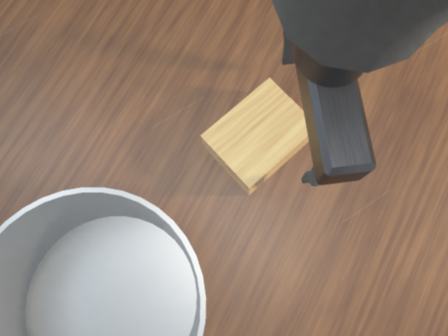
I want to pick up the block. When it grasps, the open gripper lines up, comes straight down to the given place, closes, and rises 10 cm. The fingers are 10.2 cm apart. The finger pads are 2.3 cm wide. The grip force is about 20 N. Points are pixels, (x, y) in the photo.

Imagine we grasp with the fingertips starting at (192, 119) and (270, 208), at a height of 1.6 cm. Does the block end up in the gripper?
Yes
